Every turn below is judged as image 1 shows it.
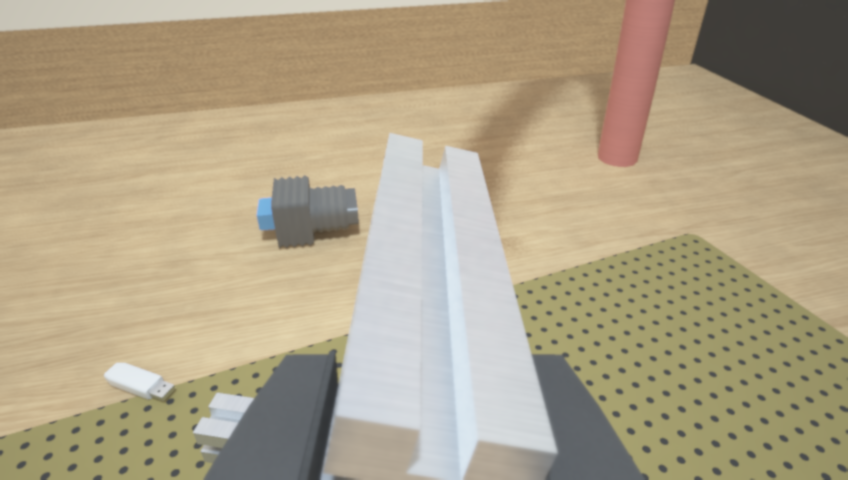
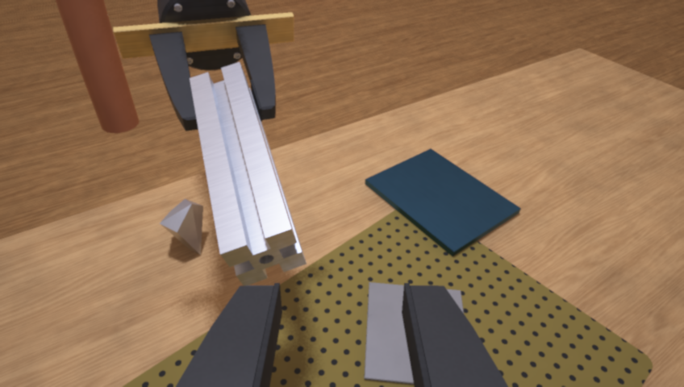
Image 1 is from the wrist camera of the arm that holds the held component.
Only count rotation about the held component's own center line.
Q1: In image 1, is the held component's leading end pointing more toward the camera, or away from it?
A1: Away
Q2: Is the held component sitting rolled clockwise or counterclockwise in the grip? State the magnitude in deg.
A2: 13.3° clockwise
